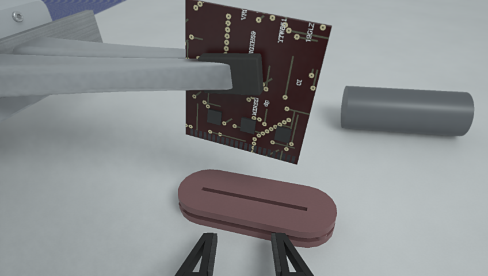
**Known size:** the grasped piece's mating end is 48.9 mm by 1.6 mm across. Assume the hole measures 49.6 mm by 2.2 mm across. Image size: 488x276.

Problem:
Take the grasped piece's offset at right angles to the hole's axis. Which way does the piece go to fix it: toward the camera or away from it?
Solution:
Toward the camera, 2.2 mm.
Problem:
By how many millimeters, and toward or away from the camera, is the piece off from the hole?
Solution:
2.2 mm away from the camera.
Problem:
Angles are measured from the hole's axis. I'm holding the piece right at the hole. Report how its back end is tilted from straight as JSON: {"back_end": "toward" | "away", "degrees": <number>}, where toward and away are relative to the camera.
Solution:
{"back_end": "toward", "degrees": 2.1}
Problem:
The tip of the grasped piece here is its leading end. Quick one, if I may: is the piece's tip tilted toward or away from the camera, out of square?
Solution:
Away
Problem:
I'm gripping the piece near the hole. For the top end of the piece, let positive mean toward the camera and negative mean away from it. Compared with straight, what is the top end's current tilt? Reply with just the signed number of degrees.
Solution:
2.1
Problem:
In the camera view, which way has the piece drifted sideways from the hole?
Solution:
To the left
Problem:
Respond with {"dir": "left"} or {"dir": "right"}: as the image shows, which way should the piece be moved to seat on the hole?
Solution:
{"dir": "right"}
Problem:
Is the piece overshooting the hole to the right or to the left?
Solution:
left
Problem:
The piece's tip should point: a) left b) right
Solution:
b
